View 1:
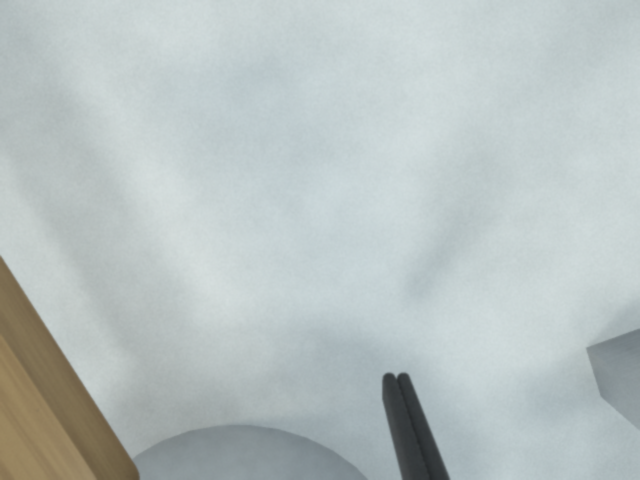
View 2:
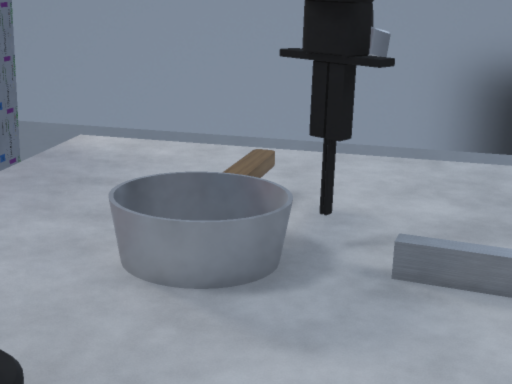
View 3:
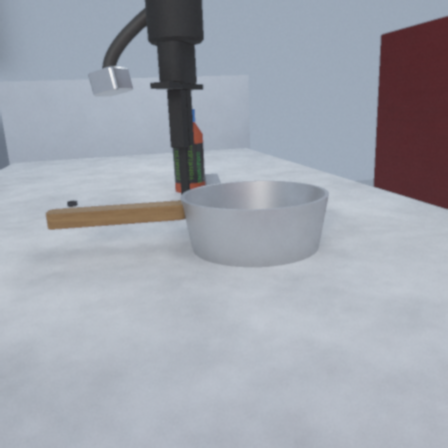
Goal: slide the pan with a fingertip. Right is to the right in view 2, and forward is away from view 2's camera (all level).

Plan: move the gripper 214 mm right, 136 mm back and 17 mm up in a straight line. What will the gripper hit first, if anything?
Nothing
